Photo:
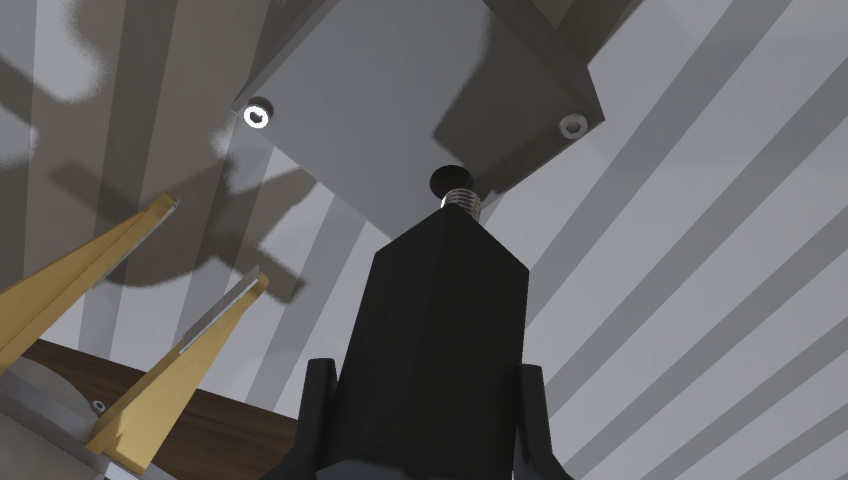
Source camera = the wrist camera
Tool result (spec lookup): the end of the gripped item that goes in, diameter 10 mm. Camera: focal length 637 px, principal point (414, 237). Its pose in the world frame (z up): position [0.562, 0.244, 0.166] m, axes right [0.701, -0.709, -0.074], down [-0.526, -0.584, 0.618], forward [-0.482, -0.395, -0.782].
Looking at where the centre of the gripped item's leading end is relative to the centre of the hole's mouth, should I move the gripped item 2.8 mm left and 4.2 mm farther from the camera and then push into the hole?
No. That move goes the wrong way. Tilt the gripped item's tail end 5° right and 3° closer to the camera, pivoting on its tip. Move the gripped item 2.8 mm left and 4.2 mm closer to the camera. Then guide it straight in.

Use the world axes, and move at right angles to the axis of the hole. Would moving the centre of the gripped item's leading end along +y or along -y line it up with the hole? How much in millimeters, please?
4.9 mm +y

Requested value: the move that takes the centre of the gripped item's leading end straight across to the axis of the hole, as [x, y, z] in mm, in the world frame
[1.0, 4.9, 0.0]

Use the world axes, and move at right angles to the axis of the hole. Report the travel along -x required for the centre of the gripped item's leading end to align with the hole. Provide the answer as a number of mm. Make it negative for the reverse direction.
-1.0

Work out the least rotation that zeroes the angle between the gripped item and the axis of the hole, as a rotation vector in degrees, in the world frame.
[2, 6, 0]
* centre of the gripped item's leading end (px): (462, 202)
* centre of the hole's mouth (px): (451, 183)
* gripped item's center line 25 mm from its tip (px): (449, 271)
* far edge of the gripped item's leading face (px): (461, 217)
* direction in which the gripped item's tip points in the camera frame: [0.17, -0.65, 0.74]
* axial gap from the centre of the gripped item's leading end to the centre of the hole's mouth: 2.0 mm
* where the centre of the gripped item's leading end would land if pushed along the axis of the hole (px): (462, 198)
